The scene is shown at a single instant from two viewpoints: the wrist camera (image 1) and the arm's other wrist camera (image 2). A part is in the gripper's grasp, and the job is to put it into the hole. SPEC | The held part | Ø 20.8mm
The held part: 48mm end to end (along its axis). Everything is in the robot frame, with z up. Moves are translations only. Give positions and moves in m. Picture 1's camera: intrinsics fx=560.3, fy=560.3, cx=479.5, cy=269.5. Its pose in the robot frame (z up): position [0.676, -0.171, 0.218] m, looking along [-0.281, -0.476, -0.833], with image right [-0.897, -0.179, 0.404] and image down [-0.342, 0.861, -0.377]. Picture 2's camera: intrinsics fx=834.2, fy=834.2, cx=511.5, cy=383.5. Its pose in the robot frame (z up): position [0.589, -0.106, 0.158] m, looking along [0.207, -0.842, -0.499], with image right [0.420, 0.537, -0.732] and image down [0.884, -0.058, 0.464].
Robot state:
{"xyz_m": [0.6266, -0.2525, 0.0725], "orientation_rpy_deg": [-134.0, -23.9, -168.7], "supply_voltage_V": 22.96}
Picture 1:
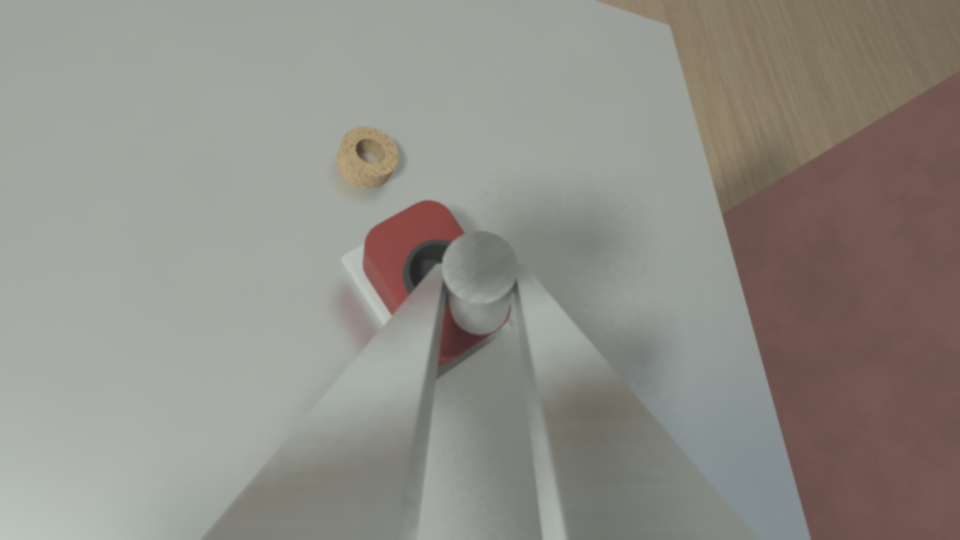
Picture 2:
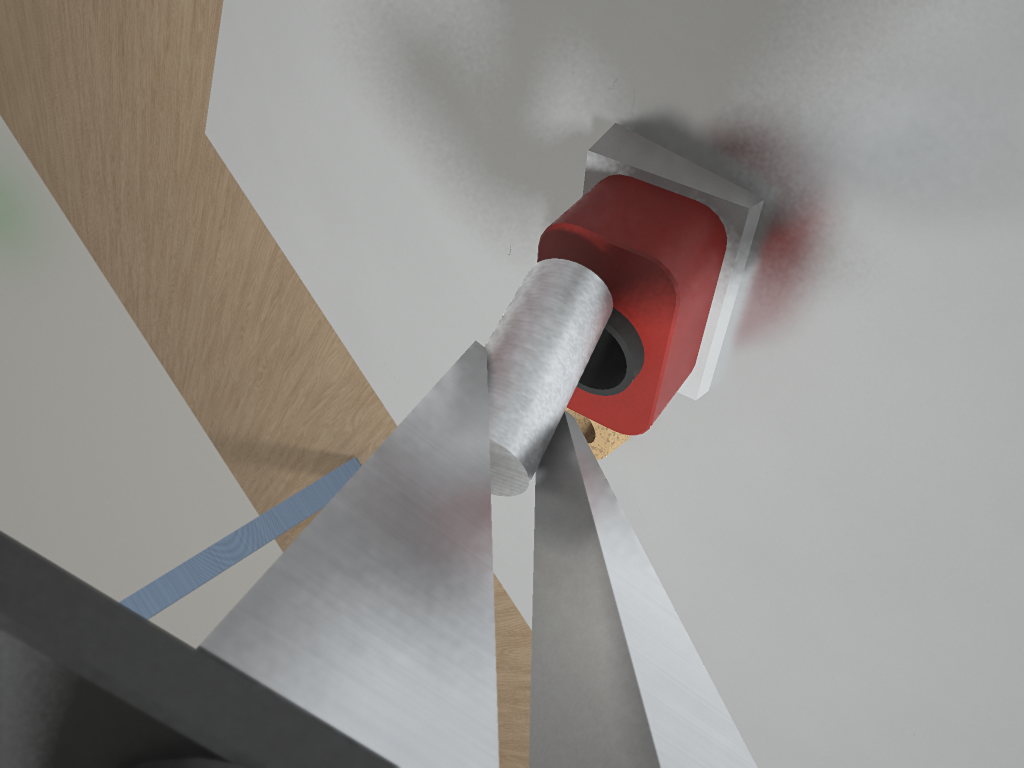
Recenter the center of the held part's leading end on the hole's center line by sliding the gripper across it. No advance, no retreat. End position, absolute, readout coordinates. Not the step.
[0.6438, -0.2615, 0.0714]
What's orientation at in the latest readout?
[-134.0, -23.9, -168.7]
